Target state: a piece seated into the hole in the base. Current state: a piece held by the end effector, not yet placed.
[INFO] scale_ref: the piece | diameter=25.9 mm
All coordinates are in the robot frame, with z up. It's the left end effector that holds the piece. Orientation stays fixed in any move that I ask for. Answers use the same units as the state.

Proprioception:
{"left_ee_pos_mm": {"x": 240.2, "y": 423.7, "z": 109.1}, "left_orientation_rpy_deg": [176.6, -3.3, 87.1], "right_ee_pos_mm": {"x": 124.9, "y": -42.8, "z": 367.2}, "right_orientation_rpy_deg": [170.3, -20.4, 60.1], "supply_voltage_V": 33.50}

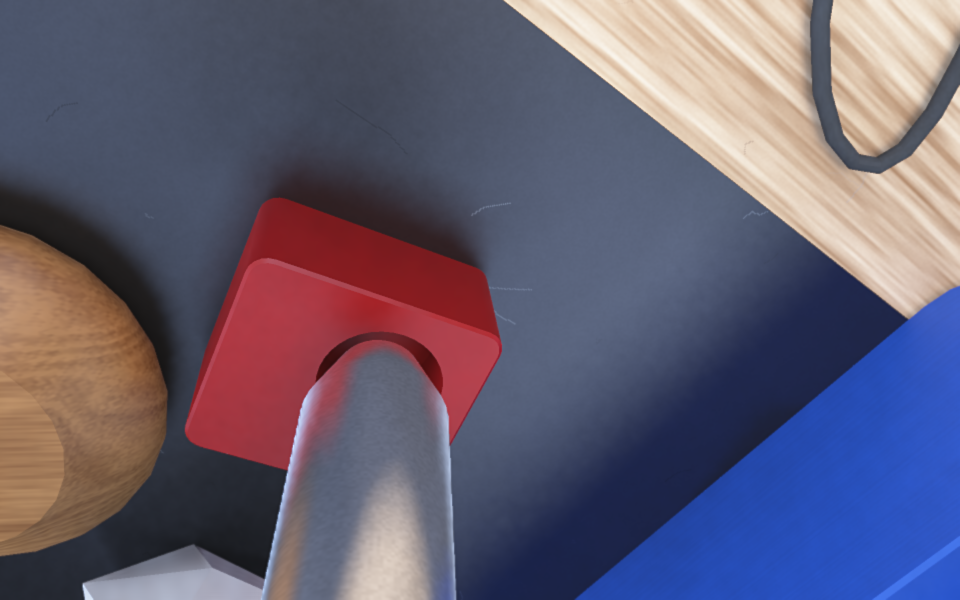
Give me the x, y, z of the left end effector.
{"x": 240.2, "y": 423.7, "z": 109.1}
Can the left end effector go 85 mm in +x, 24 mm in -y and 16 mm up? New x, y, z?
{"x": 325.2, "y": 399.7, "z": 125.1}
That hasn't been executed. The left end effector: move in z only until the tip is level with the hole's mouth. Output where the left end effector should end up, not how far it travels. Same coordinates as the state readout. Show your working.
Now at {"x": 240.2, "y": 423.7, "z": 109.1}
Move by {"x": 0.0, "y": 0.0, "z": -12.2}
x: 240.2 + 0.0 = 240.2
y: 423.7 + 0.0 = 423.7
z: 109.1 - 12.2 = 96.9
Answer: {"x": 240.2, "y": 423.7, "z": 96.9}
